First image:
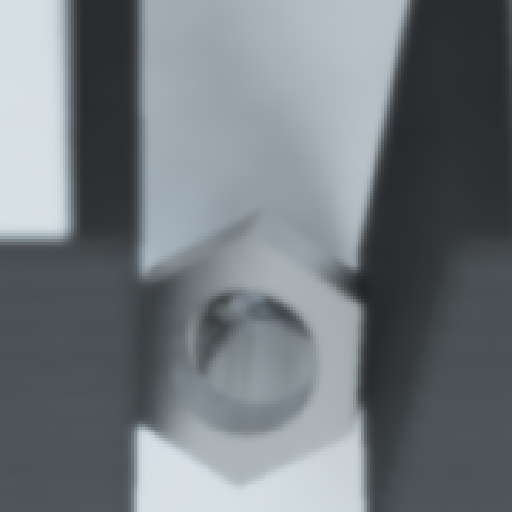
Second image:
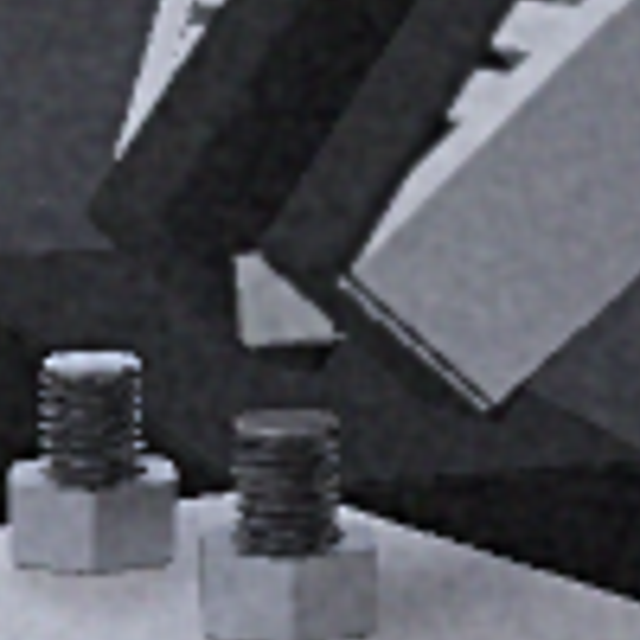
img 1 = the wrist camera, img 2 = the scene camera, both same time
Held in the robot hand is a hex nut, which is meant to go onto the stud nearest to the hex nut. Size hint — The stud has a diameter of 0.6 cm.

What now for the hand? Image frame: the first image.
Tilt the hex nut's rear end 9° right, pivoting on its leading end. Shift the hex nut 0.8 mm right and 3.4 mm down in the image. Then slide it straight on.
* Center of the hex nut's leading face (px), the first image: [257, 333]
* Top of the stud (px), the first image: [267, 384]
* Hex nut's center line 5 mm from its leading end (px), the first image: [244, 363]
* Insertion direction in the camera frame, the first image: [0.00, -0.43, 0.90]
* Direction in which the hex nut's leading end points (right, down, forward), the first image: [0.16, -0.43, 0.89]
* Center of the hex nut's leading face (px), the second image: [329, 335]
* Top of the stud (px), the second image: [286, 418]
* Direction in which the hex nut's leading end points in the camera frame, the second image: [0.10, 0.99, 0.03]
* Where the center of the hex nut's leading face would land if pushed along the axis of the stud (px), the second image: [329, 409]
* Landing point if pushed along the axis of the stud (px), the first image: [252, 310]
